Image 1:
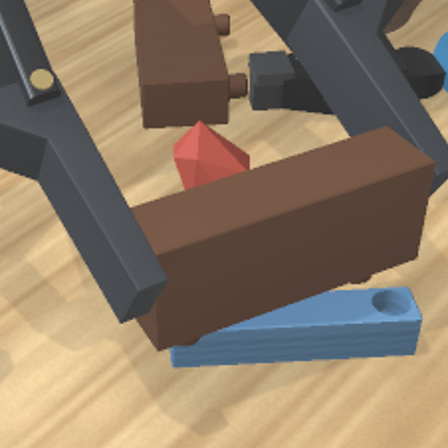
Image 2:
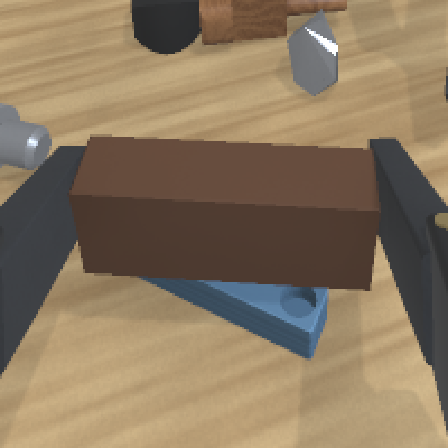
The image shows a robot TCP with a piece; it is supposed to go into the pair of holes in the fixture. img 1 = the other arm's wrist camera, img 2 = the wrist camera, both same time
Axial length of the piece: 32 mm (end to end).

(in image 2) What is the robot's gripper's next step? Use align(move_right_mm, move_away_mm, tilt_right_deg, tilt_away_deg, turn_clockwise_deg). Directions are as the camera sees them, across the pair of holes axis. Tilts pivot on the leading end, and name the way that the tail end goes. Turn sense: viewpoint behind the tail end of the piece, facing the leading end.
align(-3.5, 2.8, -1, 0, 22)
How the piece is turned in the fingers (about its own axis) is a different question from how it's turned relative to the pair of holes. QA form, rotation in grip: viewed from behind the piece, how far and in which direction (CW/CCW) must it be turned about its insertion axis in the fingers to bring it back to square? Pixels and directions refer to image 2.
4° CCW
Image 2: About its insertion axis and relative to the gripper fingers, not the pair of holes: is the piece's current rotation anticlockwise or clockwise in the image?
clockwise
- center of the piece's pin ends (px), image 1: x=270, y=304
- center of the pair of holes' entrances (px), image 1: x=291, y=308
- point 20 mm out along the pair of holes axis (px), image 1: x=298, y=236
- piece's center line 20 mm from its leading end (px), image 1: x=275, y=233
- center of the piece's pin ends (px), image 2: x=229, y=267
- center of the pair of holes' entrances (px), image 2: x=213, y=261
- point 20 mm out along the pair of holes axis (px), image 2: x=209, y=203
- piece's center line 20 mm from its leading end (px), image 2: x=227, y=209
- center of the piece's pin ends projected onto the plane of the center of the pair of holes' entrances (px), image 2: x=230, y=270
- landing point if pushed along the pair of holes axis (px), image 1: x=270, y=308
